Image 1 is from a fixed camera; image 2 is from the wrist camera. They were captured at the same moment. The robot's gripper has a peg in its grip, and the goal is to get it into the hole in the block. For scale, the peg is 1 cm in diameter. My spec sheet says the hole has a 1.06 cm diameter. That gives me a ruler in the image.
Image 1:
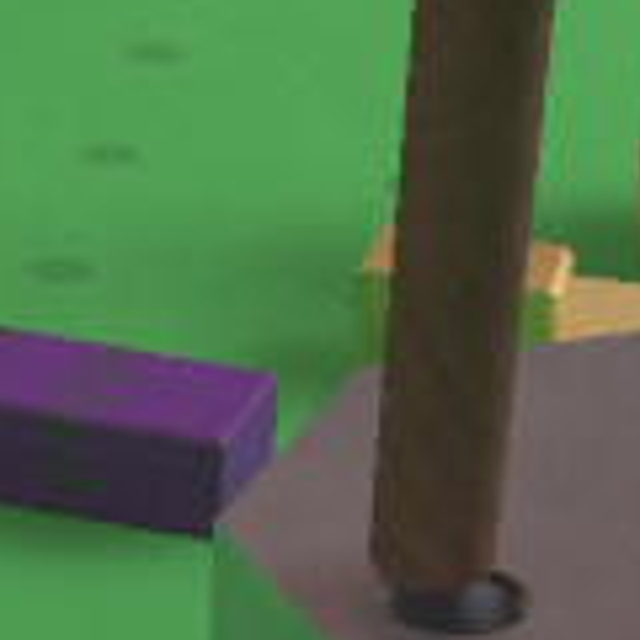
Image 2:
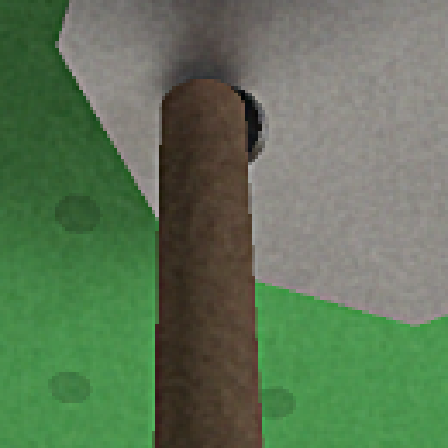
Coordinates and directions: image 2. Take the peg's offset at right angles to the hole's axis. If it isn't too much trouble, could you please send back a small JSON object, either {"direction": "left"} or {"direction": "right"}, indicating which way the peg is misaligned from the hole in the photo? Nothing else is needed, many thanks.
{"direction": "left"}
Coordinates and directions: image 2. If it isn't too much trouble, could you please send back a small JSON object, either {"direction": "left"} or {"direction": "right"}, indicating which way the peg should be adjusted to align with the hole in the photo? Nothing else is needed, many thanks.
{"direction": "right"}
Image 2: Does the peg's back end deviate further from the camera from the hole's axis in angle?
Yes
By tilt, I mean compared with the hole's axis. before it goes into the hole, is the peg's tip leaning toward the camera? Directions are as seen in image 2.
yes
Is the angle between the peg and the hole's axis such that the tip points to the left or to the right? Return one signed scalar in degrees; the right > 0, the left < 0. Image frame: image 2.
-1
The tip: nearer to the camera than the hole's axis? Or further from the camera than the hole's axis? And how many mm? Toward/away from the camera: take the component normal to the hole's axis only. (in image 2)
3.7 mm nearer
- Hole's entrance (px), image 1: (453, 598)
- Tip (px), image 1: (431, 565)
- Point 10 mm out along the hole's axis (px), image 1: (461, 482)
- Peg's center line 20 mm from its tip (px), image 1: (450, 357)
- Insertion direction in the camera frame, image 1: [-0.12, 0.88, 0.47]
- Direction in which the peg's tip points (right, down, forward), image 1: [-0.15, 0.76, 0.63]
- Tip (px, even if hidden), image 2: (202, 105)
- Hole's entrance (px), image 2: (217, 129)
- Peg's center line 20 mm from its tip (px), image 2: (204, 223)
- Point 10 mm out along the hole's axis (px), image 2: (217, 171)
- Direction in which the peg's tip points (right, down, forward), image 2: [-0.02, -0.65, 0.76]
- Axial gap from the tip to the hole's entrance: 0.9 mm
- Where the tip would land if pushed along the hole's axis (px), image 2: (202, 102)
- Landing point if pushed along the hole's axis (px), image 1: (430, 575)
